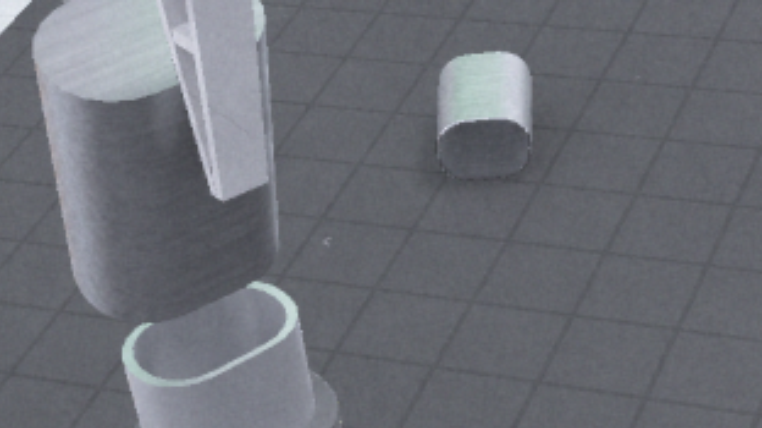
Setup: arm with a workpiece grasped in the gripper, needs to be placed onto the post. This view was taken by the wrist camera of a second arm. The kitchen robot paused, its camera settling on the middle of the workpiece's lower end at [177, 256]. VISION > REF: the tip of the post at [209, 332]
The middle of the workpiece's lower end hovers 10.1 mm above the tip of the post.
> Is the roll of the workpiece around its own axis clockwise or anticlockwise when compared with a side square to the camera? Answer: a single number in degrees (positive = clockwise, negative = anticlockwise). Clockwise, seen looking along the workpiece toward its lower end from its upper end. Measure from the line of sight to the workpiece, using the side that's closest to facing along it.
-24.7
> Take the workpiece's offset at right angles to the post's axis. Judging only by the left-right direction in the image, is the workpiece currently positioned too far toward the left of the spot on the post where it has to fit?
Yes
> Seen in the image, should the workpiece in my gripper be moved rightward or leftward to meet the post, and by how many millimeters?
Rightward, 1.7 mm
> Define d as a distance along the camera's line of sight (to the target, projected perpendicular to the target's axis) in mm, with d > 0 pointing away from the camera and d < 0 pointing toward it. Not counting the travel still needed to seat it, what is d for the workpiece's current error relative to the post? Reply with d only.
2.3
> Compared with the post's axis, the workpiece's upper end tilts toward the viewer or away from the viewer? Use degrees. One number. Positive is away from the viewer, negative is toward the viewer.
-10.6
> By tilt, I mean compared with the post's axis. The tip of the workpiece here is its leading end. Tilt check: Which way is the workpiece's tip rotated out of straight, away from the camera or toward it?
The tip is rotated 10.6° away from the camera.
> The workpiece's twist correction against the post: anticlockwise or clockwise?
The twist correction is anticlockwise.
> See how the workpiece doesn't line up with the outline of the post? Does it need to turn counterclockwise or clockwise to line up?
counterclockwise
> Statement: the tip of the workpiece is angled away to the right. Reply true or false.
false
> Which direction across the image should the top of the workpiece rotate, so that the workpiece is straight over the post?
Left
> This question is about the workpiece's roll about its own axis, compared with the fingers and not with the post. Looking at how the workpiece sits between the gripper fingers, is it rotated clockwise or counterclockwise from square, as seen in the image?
Counterclockwise
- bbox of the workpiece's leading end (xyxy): [74, 191, 278, 325]
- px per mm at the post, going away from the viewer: 4.8
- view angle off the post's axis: 54.3 degrees
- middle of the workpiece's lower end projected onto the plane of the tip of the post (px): [193, 324]
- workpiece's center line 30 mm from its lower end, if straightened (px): [120, 28]
